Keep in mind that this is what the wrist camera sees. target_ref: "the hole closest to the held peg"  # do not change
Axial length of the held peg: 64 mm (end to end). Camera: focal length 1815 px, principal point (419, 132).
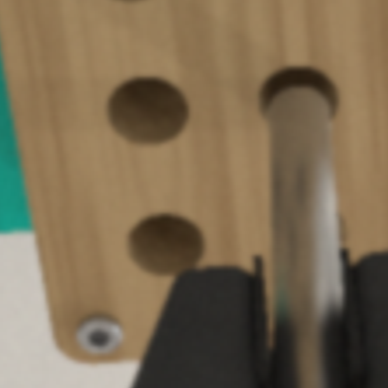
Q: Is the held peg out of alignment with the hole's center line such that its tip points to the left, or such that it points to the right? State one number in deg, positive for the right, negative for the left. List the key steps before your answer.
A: Tip at (299, 113)
30 mm back along its center line: (307, 289)
If it were straight, that would be at (307, 289)
The difference has a component of 0.1 px to the right
At about 11.12 px/mm, that's 0.1 / 11.12 = 0.0 mm
Its tail end leans asin(0.0 / 30) = 0° that way
Answer: 0
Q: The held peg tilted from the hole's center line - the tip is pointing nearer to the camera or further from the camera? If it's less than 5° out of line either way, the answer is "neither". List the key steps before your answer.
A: Tip at (299, 113)
30 mm back along its center line: (307, 289)
If it were straight, that would be at (307, 289)
The difference has a component of 0.4 px nearer to the camera
At about 8.83 px/mm, that's 0.4 / 8.83 = 0.0 mm
Its tail end leans asin(0.0 / 30) = 0° that way
Answer: neither
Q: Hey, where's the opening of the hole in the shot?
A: (298, 101)
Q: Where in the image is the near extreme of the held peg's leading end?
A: (297, 87)
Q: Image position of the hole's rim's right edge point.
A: (338, 99)
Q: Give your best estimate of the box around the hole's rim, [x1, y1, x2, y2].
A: [257, 65, 338, 135]
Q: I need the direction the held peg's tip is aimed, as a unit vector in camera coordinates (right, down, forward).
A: [-0.08, -0.54, 0.84]
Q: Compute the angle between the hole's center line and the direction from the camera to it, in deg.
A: 32°
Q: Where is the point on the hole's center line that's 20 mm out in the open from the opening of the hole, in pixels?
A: (303, 210)
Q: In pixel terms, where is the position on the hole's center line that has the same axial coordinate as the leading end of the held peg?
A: (298, 110)
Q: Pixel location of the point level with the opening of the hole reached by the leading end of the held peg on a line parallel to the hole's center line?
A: (298, 103)
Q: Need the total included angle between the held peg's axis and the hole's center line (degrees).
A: 0°
